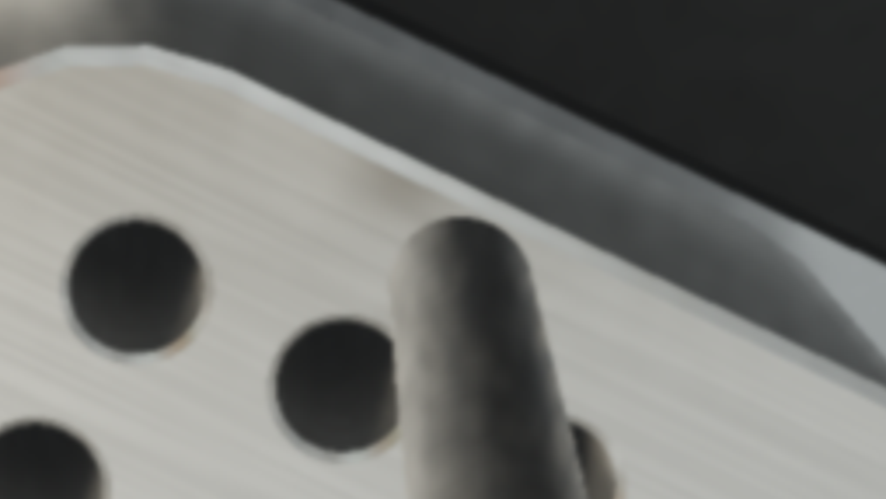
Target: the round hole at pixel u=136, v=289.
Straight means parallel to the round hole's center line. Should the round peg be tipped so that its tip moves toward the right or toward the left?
Its tip should move toward the left.
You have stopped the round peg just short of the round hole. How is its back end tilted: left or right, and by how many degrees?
Left, 4°
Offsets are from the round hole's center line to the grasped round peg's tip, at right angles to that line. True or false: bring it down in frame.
True
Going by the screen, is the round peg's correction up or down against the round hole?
The correction is down on the screen.
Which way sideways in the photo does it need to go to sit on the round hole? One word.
left
